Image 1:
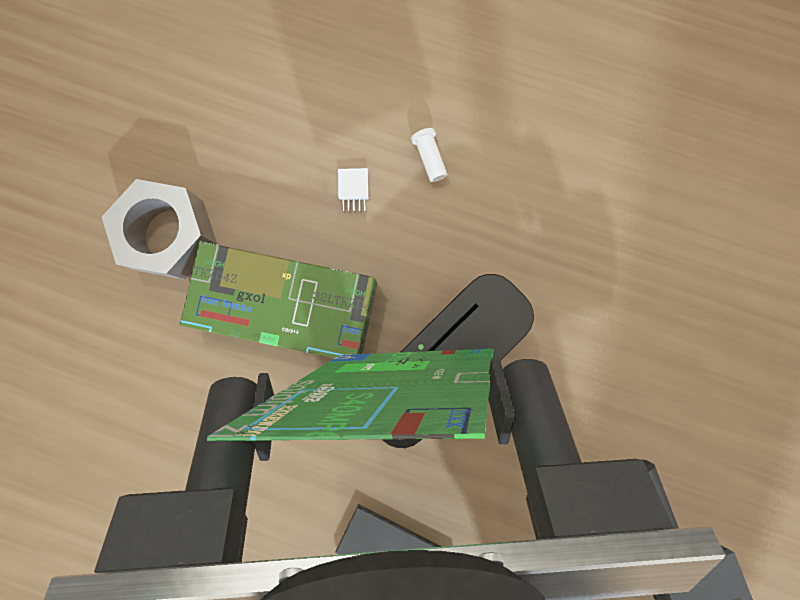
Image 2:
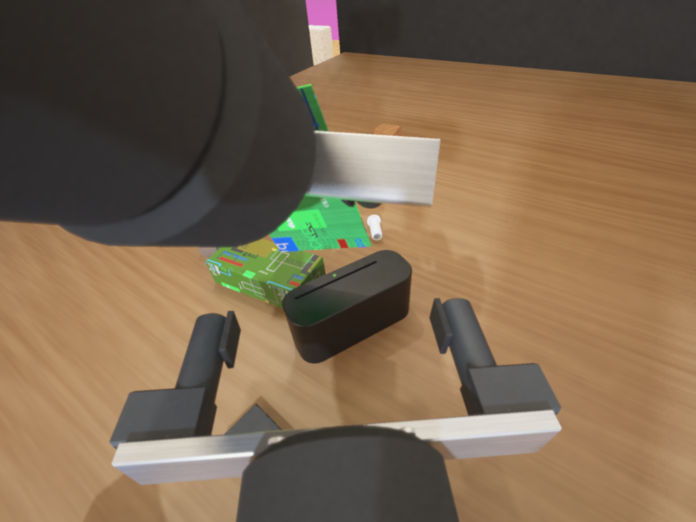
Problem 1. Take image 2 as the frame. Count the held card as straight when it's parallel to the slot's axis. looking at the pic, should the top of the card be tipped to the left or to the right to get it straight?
right

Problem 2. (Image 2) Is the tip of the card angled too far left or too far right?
Too far right

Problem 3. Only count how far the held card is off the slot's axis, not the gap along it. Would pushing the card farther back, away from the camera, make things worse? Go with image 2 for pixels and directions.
Yes

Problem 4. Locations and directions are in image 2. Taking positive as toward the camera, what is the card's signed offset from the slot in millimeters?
-2.7 mm

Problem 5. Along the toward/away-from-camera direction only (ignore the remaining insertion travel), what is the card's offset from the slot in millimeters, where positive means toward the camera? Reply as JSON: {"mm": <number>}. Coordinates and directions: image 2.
{"mm": -2.7}

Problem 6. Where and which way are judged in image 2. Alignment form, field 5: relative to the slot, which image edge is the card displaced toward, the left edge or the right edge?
Left edge

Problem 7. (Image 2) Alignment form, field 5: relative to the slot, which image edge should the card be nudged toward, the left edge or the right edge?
Right edge

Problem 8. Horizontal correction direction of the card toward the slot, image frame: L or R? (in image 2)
R

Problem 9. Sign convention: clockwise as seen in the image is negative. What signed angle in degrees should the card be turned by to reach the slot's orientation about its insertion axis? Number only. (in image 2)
41.0

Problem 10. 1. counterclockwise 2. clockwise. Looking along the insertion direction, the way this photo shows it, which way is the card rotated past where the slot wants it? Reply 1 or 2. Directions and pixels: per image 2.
2

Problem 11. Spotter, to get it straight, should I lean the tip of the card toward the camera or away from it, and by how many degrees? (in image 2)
Toward the camera, 5.1°

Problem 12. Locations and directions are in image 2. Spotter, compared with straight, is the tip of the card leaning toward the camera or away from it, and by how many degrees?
Away from the camera, 5.1°
